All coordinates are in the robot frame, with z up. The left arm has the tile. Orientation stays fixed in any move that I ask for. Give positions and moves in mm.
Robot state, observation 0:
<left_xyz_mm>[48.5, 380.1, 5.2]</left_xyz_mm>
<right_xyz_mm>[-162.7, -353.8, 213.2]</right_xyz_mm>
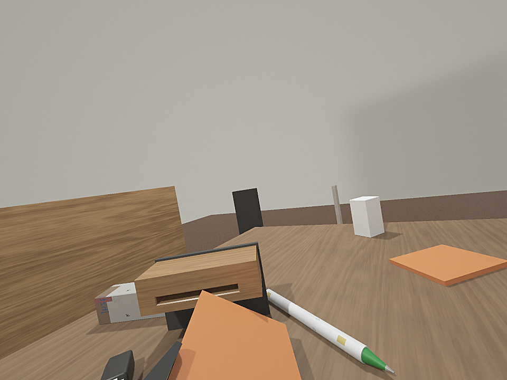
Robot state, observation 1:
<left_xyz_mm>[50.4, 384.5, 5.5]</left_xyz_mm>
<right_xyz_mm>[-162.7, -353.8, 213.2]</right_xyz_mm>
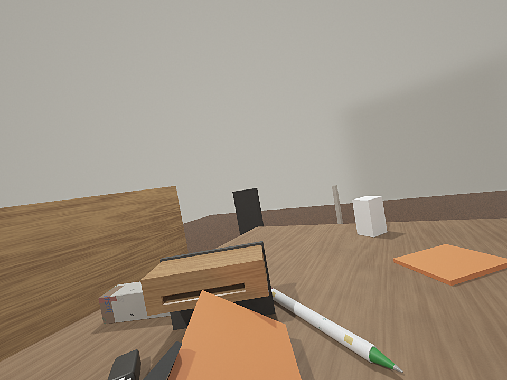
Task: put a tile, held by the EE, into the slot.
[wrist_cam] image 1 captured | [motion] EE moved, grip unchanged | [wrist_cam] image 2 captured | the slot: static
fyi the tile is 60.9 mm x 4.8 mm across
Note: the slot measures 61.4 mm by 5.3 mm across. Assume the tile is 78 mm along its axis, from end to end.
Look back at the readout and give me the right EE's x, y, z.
[-162.7, -353.8, 213.2]

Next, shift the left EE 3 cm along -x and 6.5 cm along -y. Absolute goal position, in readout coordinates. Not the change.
[20.4, 319.5, 5.5]

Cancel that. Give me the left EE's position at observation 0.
[48.5, 380.1, 5.2]
